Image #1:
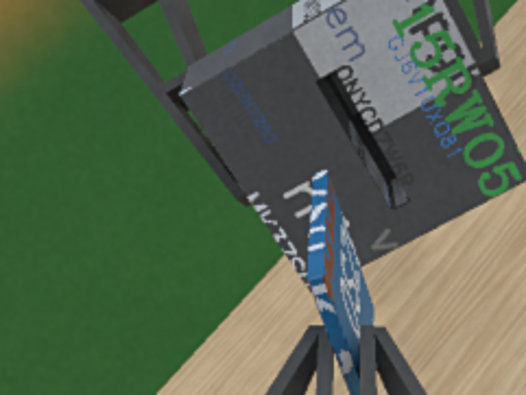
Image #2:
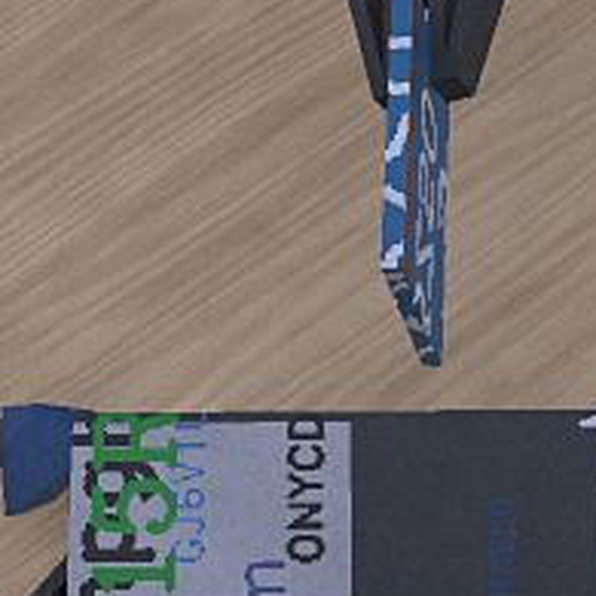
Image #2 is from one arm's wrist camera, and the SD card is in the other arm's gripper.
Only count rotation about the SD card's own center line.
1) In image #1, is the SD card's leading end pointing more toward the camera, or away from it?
Away
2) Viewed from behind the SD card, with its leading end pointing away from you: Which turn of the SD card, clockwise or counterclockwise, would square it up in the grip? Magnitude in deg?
Clockwise, 17°
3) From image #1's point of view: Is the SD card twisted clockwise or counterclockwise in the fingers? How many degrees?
Counterclockwise, 17°
